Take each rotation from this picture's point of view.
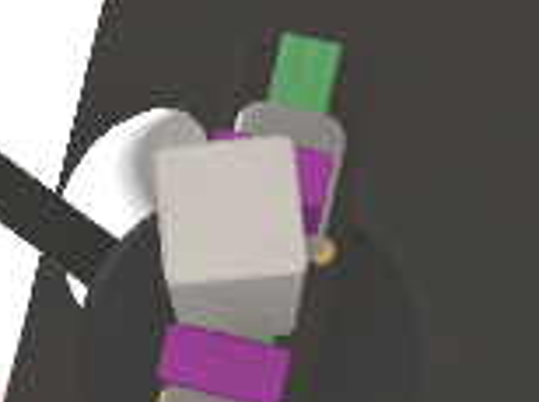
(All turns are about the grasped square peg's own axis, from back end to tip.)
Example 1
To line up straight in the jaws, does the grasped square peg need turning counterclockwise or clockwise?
Clockwise
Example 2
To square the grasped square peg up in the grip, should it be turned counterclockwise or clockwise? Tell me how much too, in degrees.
18.8° clockwise
